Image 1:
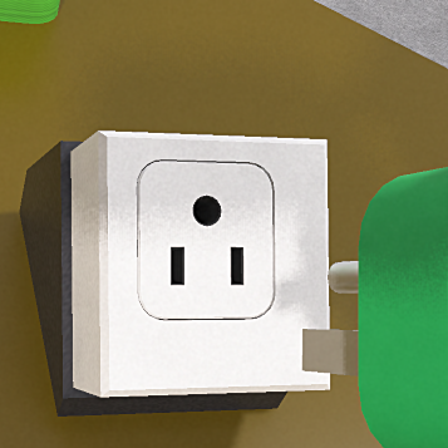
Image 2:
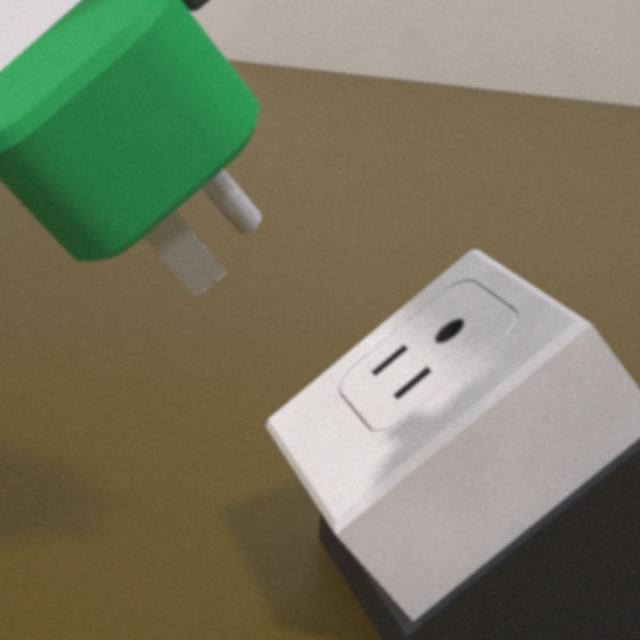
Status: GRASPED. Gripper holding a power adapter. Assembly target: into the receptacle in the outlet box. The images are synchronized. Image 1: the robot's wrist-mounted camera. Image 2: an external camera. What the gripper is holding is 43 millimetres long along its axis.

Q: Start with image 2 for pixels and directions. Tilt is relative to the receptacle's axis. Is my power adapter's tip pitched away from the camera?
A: Yes.
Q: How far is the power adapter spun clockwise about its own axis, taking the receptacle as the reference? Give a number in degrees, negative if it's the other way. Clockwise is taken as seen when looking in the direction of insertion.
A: 1
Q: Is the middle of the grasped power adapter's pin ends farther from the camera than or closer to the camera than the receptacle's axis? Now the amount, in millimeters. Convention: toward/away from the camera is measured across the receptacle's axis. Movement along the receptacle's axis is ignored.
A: Closer, 4.7 mm
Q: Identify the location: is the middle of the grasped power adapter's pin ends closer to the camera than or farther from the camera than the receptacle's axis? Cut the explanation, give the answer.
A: Closer
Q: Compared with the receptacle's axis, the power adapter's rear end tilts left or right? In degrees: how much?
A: 0°
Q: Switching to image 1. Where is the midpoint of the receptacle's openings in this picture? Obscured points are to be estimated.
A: [207, 240]
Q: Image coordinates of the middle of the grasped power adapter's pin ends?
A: [337, 315]
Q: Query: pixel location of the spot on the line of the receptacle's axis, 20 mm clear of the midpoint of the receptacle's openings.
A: [252, 230]
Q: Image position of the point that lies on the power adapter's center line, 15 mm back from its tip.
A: [414, 316]
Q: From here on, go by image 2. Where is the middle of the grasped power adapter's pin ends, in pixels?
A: [223, 248]
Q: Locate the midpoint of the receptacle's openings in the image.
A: [423, 352]
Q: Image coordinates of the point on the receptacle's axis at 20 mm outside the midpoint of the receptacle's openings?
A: [357, 270]
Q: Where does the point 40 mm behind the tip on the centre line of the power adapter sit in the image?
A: [71, 69]
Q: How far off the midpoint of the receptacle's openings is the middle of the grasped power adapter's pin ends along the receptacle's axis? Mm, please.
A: 39.8 mm
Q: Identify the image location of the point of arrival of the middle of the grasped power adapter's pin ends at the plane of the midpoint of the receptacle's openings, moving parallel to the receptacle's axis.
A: [364, 415]
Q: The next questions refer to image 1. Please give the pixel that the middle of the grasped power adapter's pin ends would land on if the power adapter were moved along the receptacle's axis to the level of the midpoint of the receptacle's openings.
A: [227, 315]
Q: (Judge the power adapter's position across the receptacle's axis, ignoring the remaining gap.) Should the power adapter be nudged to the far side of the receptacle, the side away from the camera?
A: No
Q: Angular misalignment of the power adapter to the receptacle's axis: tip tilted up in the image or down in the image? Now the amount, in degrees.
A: Up, 1°
